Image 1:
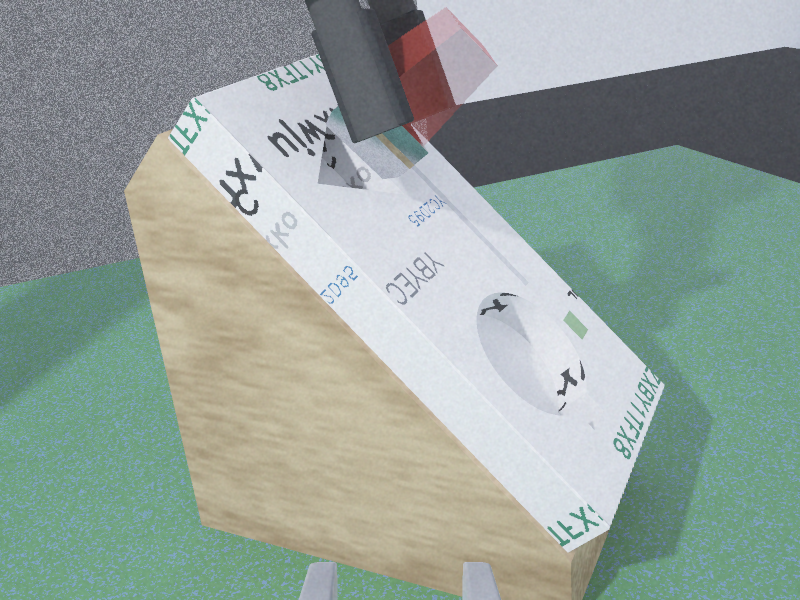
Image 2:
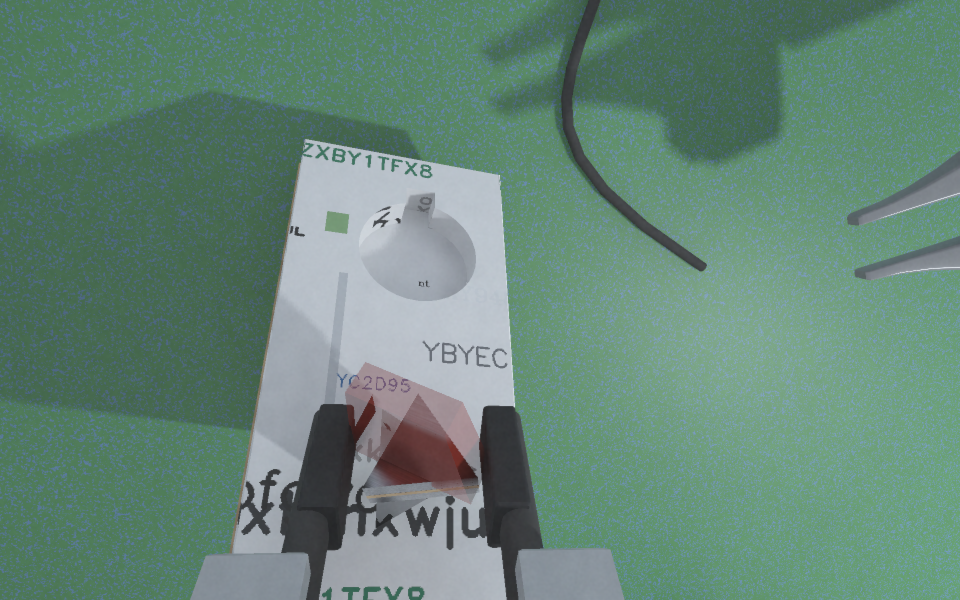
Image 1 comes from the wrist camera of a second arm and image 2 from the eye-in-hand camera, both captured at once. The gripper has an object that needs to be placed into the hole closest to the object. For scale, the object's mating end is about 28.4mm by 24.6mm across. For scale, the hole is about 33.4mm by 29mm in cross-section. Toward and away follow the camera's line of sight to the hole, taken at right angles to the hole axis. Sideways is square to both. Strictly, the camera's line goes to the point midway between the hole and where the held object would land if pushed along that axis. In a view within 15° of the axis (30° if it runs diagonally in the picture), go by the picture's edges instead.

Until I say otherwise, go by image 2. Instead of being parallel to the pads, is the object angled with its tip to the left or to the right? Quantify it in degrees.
8° right

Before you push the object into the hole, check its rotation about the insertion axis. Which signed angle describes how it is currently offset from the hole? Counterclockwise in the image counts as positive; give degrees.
-28°

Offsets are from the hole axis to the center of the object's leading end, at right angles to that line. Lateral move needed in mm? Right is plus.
-2.5 mm

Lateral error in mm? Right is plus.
2.5 mm

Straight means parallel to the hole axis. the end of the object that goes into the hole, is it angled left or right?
right

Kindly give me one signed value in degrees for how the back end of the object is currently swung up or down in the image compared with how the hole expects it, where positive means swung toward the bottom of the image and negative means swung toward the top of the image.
-6°

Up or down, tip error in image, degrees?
Down 6°

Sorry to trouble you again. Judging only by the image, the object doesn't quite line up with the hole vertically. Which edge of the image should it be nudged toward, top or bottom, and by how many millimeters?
Top, 3.3 mm

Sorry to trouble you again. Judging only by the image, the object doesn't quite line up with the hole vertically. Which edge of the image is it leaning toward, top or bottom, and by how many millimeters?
Bottom, 3.3 mm

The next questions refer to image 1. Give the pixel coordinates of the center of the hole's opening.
[351, 163]

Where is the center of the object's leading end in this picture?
[352, 141]

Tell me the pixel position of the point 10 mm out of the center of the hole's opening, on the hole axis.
[369, 140]

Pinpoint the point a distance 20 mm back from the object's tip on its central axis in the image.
[405, 95]

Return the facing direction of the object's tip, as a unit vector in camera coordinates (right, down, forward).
[-0.75, 0.58, 0.31]

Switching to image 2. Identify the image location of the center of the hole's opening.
[412, 466]

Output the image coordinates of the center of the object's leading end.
[426, 472]

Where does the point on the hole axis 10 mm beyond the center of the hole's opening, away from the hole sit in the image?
[419, 457]

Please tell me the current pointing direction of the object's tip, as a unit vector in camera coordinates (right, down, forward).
[0.03, 0.60, 0.80]

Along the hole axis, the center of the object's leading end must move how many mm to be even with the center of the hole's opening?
7.2 mm

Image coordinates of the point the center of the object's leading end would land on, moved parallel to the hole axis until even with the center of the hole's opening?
[420, 479]

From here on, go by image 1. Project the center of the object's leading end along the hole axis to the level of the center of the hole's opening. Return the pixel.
[339, 157]

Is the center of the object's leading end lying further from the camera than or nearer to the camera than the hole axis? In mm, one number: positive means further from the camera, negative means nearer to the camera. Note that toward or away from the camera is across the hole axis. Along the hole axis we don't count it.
-1.7

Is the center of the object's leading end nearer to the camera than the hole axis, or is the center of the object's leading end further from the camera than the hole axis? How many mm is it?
1.7 mm nearer
